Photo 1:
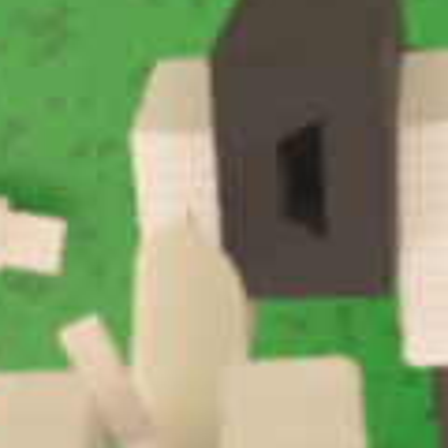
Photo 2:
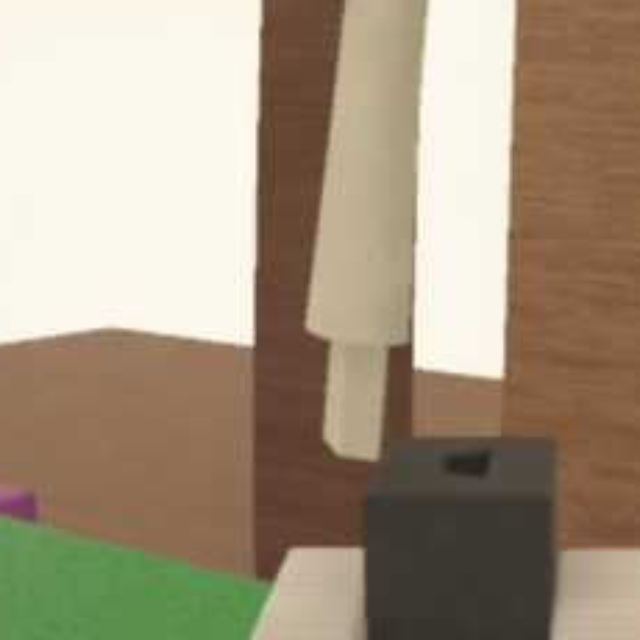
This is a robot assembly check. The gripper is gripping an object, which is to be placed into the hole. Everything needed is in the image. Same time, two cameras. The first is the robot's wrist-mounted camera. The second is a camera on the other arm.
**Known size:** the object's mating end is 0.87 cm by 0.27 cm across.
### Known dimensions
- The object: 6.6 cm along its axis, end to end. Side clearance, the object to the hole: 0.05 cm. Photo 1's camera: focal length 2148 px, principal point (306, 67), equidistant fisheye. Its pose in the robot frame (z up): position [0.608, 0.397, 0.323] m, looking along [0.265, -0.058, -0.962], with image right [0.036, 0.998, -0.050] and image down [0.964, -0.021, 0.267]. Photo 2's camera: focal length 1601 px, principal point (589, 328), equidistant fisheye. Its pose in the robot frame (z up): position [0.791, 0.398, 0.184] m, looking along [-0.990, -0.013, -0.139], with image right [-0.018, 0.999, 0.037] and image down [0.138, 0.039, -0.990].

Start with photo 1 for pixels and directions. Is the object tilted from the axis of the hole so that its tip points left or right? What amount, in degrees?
5° left

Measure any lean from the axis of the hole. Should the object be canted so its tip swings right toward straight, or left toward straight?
Right

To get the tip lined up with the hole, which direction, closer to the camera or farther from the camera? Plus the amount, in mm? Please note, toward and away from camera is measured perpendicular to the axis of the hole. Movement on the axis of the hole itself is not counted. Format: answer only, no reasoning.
8 mm closer

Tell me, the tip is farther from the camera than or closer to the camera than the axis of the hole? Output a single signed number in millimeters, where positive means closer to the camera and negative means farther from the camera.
-8

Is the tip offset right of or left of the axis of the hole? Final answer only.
left

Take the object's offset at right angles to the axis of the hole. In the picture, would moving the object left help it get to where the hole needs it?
No

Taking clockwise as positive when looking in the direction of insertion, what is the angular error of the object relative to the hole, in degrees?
-21°

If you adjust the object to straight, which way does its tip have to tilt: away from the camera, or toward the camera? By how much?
Toward the camera, 2 degrees

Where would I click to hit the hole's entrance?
(300, 180)

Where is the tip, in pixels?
(194, 250)

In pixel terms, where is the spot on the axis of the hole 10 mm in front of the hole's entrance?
(289, 220)

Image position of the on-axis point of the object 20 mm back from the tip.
(185, 343)

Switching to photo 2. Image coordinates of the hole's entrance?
(466, 462)

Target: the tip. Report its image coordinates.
(348, 447)

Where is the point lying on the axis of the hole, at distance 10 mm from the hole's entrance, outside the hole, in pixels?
(464, 341)

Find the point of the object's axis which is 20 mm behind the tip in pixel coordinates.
(368, 193)

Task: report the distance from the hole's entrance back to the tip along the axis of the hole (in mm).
2

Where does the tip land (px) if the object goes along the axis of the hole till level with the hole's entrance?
(348, 476)

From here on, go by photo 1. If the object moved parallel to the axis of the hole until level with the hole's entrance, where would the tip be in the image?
(198, 241)
